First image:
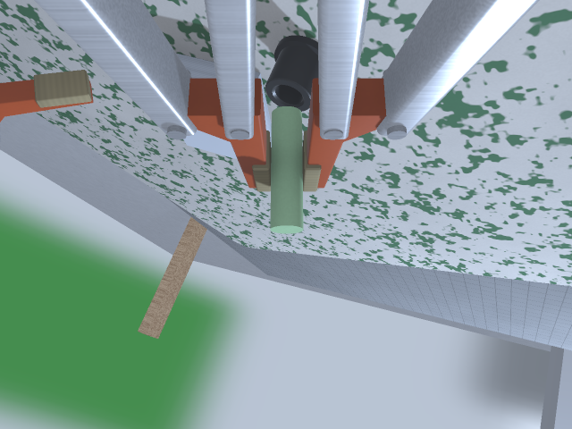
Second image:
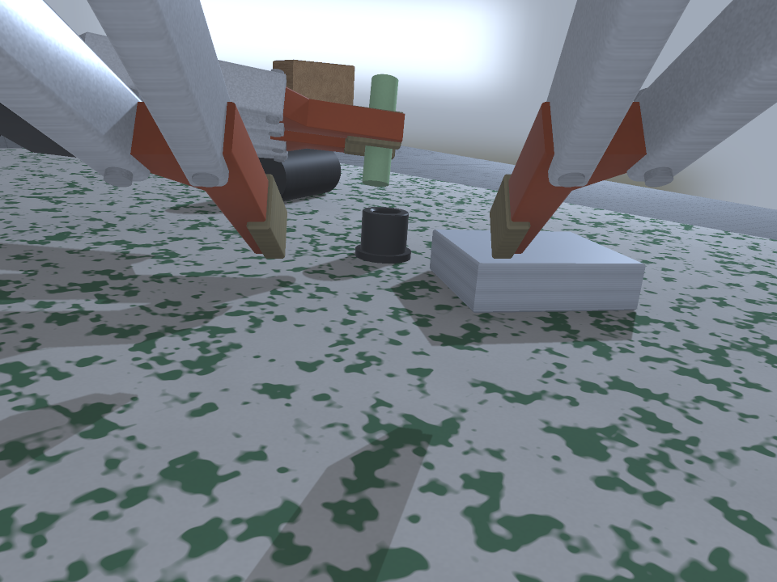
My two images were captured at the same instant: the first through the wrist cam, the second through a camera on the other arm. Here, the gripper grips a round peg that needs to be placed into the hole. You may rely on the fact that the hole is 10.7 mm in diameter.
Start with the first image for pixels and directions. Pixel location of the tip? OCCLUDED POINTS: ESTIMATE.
(286, 114)
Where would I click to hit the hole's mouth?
(288, 96)
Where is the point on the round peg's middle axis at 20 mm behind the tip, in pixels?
(286, 168)
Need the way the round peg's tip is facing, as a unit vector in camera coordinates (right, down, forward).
[0.00, -0.96, 0.28]
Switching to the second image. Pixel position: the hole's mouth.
(385, 210)
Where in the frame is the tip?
(375, 183)
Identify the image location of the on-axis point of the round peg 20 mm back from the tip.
(380, 132)
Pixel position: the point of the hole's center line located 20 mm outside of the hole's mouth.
(389, 158)
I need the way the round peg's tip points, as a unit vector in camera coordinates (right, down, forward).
[-0.09, 1.00, -0.04]
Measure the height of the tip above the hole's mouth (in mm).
10
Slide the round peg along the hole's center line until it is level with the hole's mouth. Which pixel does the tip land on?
(374, 209)
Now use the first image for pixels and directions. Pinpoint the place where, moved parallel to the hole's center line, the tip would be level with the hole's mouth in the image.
(296, 91)
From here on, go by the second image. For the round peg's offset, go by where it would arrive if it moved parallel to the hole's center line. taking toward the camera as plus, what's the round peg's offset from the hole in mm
-2 mm
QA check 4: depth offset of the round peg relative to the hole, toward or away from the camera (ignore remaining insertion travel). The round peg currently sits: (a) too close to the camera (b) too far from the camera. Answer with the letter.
b
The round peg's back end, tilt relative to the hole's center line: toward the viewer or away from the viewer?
Away
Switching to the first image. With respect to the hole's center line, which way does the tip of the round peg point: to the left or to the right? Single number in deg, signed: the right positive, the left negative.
-20
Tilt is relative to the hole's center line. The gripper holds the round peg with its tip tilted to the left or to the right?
The tip is tilted to the left.
